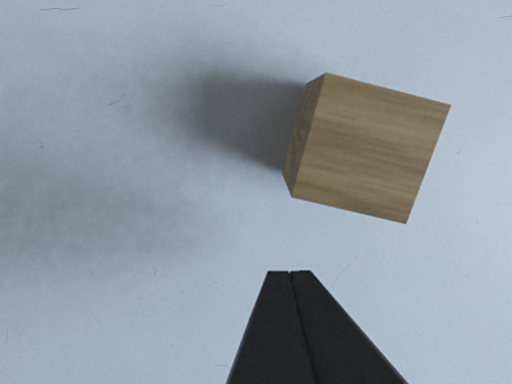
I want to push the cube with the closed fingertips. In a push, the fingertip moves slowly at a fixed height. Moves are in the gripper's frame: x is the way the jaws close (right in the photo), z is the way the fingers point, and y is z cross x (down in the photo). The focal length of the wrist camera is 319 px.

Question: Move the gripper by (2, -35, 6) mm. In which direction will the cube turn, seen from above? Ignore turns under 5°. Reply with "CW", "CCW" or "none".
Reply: CW
